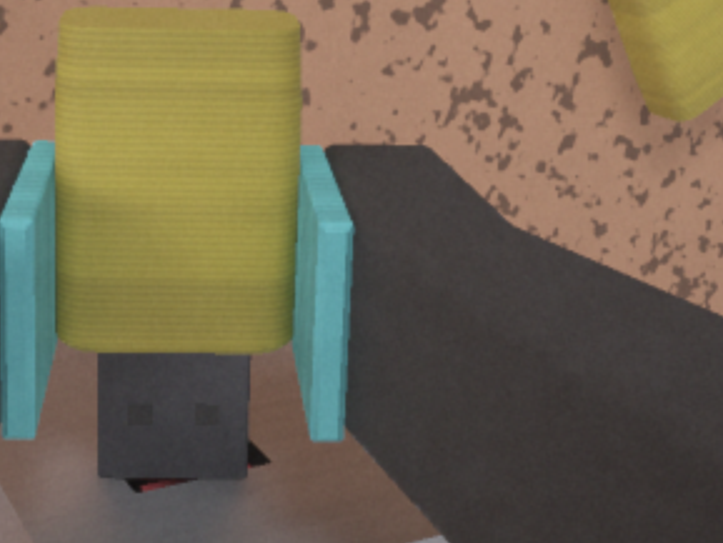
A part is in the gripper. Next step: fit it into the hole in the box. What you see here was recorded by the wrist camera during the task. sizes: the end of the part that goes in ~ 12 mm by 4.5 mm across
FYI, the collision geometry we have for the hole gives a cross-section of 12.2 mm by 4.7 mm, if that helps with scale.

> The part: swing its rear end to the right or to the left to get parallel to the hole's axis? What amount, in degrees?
0°

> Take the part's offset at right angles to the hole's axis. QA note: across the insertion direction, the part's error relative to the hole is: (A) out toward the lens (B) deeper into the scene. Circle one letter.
A

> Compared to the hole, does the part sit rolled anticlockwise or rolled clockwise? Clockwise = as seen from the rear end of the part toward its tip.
clockwise

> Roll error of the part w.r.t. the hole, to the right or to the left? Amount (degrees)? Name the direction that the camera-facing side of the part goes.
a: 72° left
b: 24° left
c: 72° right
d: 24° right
b

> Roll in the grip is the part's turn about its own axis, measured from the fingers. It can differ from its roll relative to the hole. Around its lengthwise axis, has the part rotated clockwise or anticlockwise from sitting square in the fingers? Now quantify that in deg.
0°
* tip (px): [172, 466]
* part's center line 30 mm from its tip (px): [178, 109]
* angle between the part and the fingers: 90°
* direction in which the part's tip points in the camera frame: [-0.02, 0.98, 0.21]
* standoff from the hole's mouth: 0.2 mm
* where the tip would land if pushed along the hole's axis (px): [172, 468]
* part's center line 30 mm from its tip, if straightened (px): [177, 109]
